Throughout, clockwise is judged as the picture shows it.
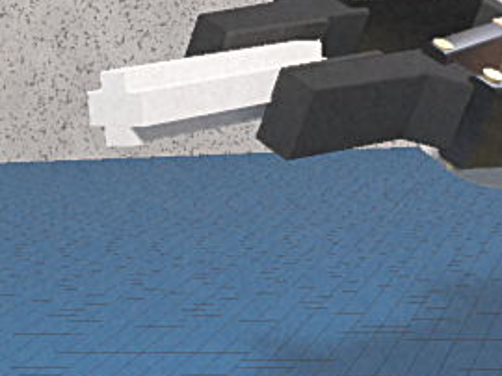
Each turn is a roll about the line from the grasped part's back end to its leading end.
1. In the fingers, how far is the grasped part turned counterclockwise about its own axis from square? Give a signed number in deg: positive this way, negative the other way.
29
